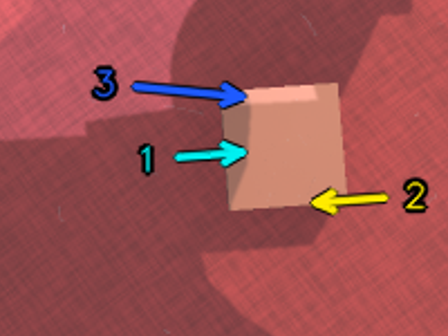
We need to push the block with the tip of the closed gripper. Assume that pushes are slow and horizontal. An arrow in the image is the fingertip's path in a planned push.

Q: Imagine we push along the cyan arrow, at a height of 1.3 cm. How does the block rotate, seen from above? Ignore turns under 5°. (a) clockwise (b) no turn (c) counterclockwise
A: b
